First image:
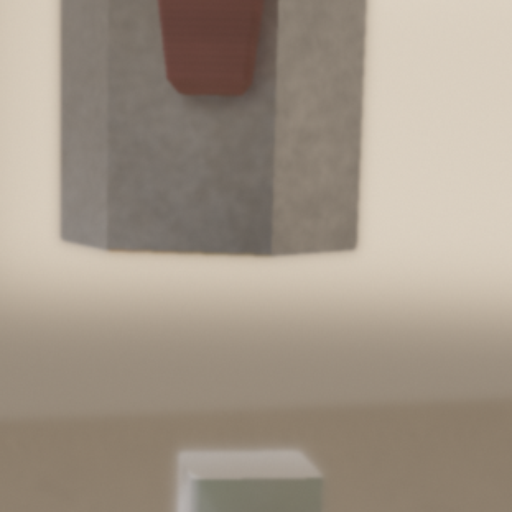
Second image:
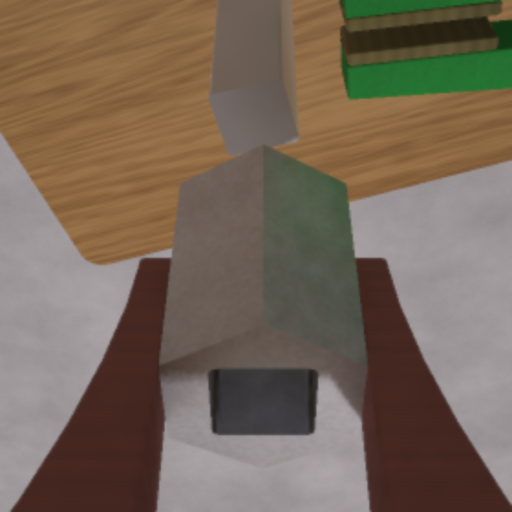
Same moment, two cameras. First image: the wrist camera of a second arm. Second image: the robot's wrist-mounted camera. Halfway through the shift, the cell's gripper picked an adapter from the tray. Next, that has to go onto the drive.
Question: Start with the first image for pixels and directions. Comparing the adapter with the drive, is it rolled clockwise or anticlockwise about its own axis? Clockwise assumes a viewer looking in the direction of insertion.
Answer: clockwise
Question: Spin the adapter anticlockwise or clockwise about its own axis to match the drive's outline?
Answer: anticlockwise
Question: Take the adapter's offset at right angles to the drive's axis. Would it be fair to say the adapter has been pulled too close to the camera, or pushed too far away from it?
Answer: pulled
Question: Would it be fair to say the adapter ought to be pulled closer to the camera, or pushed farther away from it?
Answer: pushed
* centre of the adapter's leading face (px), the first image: (207, 246)
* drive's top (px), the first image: (248, 463)
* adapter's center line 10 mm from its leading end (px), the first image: (209, 138)
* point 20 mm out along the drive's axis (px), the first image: (253, 258)
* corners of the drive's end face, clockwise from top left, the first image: (176, 450), (299, 449), (326, 477), (191, 479)
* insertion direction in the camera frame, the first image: [-0.03, 0.98, 0.19]
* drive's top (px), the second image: (254, 118)
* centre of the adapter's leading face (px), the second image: (263, 219)
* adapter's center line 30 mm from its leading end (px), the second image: (263, 371)
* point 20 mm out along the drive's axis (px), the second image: (253, 192)
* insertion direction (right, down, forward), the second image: [0.00, -0.68, 0.74]
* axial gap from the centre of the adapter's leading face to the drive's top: 21.0 mm
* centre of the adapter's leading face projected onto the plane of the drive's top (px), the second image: (263, 140)
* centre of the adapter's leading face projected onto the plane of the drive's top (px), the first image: (203, 464)
